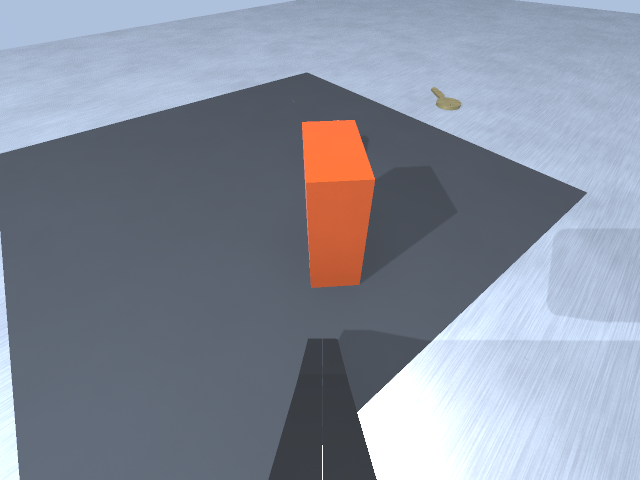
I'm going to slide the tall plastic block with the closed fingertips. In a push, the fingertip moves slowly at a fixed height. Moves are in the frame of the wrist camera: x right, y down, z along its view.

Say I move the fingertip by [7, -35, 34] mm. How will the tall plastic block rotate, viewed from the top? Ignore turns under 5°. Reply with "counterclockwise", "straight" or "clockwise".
straight
